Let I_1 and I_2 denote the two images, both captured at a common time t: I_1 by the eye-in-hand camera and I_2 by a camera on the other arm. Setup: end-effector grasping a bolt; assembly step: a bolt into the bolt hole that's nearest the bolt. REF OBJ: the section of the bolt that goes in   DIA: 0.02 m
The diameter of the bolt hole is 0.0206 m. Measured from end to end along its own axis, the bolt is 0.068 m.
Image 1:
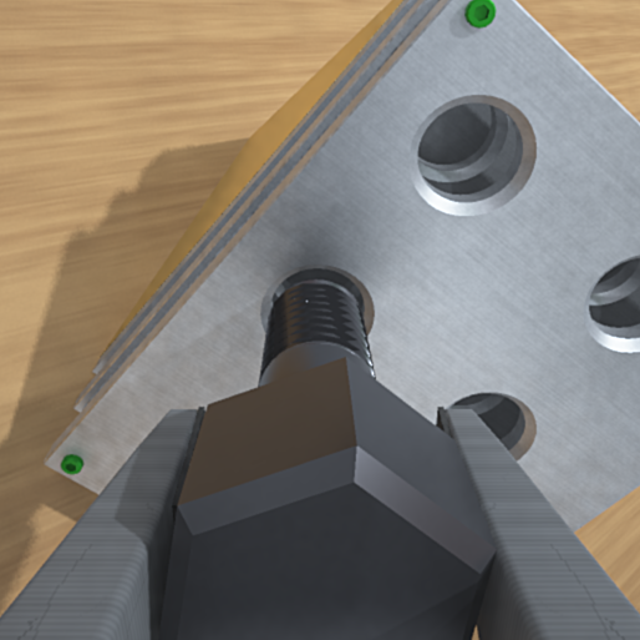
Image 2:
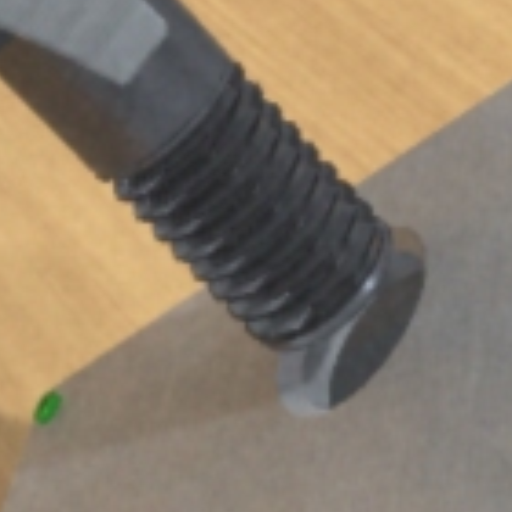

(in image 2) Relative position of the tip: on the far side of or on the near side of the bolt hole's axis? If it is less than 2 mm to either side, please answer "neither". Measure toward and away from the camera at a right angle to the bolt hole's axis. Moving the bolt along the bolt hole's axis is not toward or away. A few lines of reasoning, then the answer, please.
Image 2: tip at x=327, y=288, bolt hole at x=349, y=318
Image 1: tip at x=316, y=321, bolt hole at x=317, y=314
Let g be the gap along the axis, d the offset away from image 2's camera, and s the offset downward in image 2
s ≈ -1.3 mm
In image 2 it looks 3.9 mm out along the axis: 0.89 g + 0.46 d = 3.9
In image 1 it looks -0.3 mm across the axis (right is positive): -1.0 d + 0.09 s = -0.3
Solving: g = 4.3 mm, d = 0.2 mm
Answer: neither
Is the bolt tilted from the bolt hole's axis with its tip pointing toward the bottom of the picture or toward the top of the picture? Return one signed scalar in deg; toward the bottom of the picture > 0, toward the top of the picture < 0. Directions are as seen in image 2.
10
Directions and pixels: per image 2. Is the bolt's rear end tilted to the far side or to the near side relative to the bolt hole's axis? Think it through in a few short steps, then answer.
If it were straight, the bolt would be seen about 64° from end-on
It's seen about 63° from end-on
Its rear end leans 64 - 63 = 1° to the near side, so its tip points to the far side
Answer: Near side
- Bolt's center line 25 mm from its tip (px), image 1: x=317, y=385
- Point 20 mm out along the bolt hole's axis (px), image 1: x=316, y=376
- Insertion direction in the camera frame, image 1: [0.00, -0.37, 0.93]
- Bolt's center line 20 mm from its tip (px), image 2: x=212, y=166
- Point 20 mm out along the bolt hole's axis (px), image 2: x=214, y=221
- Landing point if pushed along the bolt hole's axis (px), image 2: x=355, y=308
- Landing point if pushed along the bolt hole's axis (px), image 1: x=316, y=309
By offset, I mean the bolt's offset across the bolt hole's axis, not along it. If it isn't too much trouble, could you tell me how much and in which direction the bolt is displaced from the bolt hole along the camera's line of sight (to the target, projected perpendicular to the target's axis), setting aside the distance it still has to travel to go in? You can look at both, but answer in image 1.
1.3 mm toward the camera
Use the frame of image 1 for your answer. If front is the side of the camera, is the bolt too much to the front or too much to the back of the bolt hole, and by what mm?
Too much to the front, 1.3 mm.
